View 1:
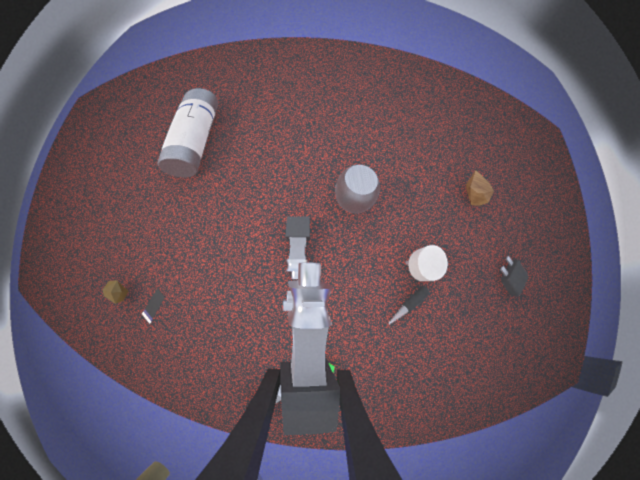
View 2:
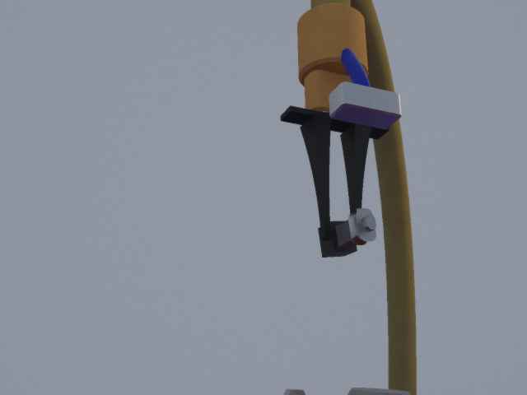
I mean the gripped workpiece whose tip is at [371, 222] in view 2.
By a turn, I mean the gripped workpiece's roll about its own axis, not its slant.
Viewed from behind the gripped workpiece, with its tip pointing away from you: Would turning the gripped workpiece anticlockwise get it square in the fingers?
Yes
